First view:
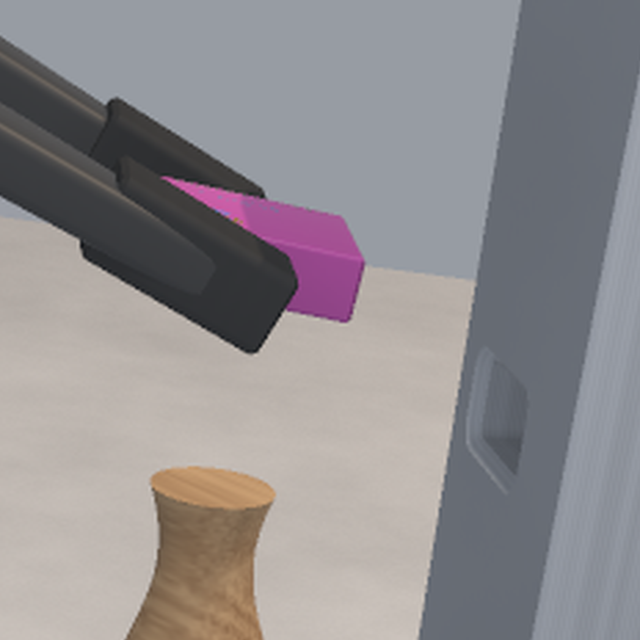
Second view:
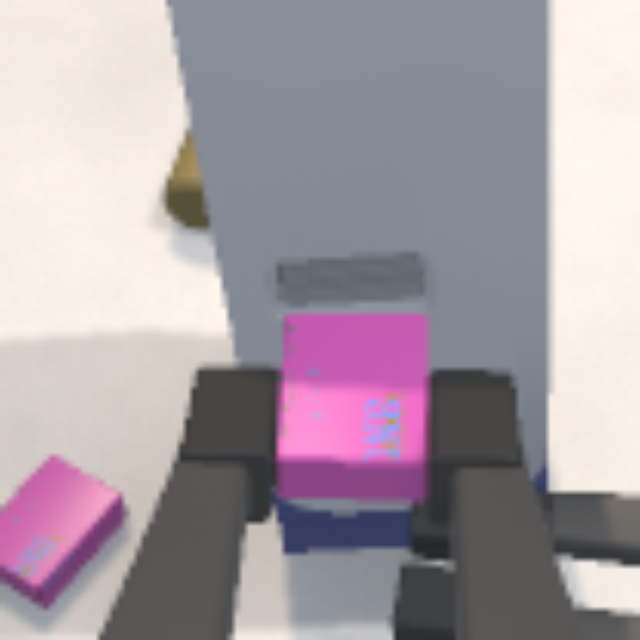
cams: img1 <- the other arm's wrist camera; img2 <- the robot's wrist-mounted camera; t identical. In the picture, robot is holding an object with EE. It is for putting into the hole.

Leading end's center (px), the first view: [347, 269]
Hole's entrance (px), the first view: [495, 418]
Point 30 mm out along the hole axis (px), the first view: [213, 395]
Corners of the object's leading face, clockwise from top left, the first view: [344, 221], [365, 262], [351, 320], [331, 275]
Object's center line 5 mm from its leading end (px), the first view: [299, 258]
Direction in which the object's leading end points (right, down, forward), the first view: [0.96, 0.13, 0.26]
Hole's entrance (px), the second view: [351, 288]
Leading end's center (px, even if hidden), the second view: [356, 332]
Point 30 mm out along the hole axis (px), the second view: [357, 497]
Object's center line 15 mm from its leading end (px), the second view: [352, 436]
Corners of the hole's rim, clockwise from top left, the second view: [274, 270], [422, 260], [425, 307], [282, 316]
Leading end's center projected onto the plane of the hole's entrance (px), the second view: [352, 208]
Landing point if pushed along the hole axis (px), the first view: [521, 286]
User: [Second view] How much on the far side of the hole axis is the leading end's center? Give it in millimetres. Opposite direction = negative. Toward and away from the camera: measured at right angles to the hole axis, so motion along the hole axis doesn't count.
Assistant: -14
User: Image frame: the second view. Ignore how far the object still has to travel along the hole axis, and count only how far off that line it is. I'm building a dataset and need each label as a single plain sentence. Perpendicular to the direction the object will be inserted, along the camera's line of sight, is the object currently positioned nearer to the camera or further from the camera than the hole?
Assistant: It is positioned nearer to the camera.
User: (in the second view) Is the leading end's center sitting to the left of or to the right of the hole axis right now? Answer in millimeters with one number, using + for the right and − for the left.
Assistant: 0
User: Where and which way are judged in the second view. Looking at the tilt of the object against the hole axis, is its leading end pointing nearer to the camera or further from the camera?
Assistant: Further
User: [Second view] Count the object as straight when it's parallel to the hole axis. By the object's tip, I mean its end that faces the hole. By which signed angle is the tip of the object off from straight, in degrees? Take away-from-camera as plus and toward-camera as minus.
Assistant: +6°
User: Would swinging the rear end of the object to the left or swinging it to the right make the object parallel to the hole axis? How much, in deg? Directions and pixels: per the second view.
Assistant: 3 degrees right
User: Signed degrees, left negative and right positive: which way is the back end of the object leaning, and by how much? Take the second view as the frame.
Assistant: -3°
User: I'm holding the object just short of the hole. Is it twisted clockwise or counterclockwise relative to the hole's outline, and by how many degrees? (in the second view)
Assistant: Clockwise, 4 degrees.
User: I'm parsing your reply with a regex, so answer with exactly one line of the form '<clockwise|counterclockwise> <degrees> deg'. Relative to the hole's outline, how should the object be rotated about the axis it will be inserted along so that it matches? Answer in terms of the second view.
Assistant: counterclockwise 4 deg
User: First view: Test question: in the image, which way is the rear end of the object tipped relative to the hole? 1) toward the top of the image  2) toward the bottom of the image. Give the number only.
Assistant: 1
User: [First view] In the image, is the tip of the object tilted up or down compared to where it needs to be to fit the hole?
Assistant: down
